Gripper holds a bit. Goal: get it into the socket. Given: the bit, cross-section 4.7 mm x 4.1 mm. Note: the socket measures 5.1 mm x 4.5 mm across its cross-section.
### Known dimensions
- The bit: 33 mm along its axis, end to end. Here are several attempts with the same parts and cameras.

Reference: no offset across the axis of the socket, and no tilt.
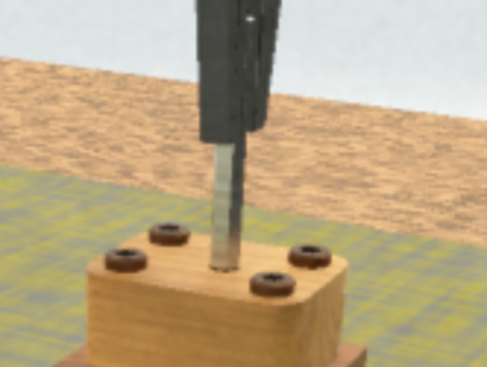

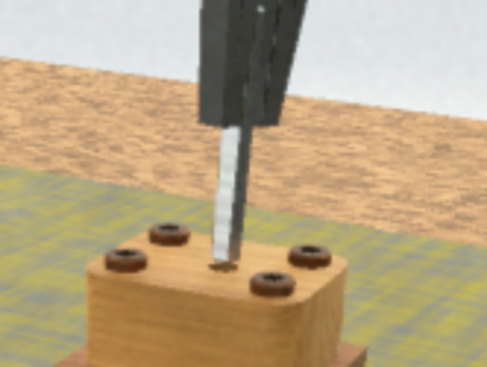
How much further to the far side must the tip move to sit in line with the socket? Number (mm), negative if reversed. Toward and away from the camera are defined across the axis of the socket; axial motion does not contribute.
0.0
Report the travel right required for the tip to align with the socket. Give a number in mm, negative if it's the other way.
0.0
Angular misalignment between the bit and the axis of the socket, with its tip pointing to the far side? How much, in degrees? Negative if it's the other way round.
-5
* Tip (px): [224, 259]
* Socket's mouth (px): [224, 267]
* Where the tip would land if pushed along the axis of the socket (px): [224, 267]

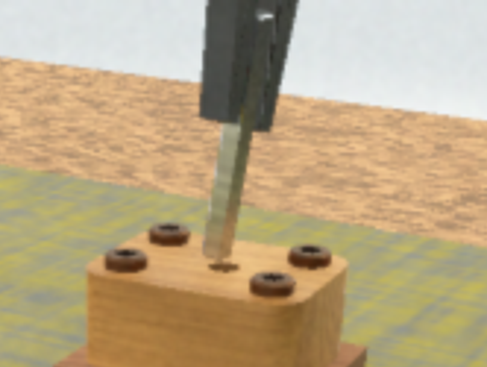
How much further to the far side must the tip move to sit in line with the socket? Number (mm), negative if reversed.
-2.5
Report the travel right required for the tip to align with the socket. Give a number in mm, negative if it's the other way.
1.3
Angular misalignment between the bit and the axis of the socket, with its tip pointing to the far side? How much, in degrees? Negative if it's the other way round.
4
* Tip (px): [215, 254]
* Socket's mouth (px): [224, 267]
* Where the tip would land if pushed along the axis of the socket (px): [215, 261]

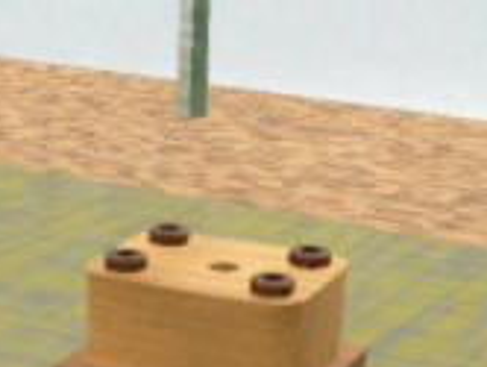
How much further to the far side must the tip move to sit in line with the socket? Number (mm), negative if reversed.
-1.4
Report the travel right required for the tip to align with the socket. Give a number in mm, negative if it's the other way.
5.6
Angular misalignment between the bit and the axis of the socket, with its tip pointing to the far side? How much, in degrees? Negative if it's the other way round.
0
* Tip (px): [191, 116]
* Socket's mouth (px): [224, 267]
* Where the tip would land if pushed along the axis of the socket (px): [186, 263]

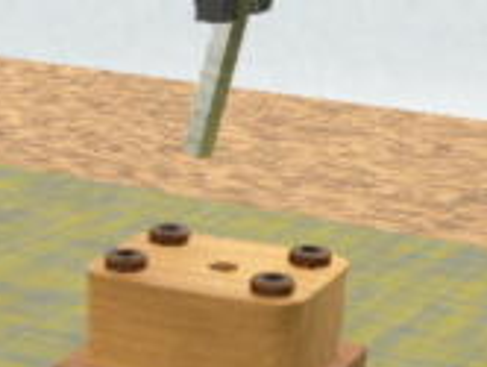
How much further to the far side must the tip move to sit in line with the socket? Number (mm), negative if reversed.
1.5
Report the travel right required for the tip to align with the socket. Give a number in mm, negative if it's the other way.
4.7
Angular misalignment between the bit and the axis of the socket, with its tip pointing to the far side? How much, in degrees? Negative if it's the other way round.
6
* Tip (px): [196, 153]
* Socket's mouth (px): [224, 267]
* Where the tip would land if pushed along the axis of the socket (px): [191, 269]

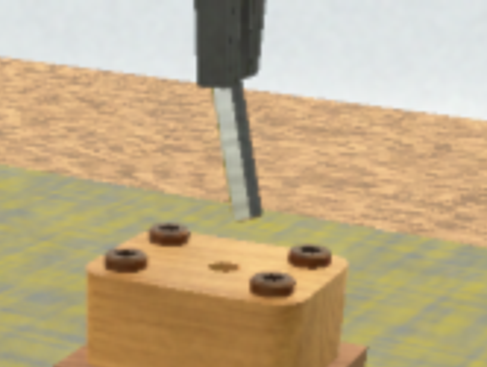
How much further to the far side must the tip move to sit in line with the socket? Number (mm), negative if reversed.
1.0
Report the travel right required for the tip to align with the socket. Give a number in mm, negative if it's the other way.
-3.0
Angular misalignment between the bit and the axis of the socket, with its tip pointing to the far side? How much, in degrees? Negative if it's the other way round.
-6
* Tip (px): [247, 218]
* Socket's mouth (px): [224, 267]
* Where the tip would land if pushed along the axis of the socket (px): [244, 270]

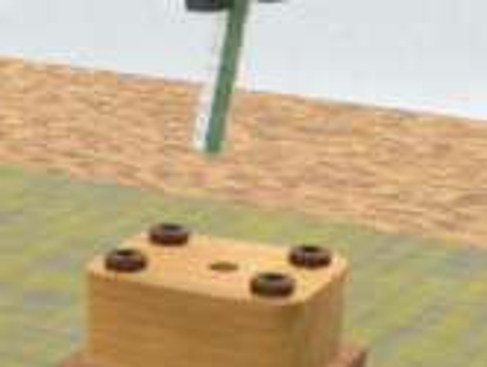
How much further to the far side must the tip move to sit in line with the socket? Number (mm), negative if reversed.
2.1
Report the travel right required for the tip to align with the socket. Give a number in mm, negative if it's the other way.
3.3
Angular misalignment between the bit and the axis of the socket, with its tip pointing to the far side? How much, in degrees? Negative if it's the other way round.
-4
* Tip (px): [206, 151]
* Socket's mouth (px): [224, 267]
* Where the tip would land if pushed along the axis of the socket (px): [201, 271]

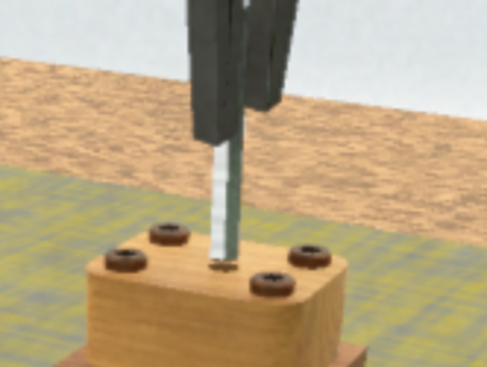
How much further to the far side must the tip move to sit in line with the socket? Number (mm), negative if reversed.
0.0
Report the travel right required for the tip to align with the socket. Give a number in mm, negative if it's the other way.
0.0
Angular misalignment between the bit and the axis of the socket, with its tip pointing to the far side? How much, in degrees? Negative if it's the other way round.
-14
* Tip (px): [224, 260]
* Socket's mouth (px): [224, 267]
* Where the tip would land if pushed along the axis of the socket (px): [224, 267]
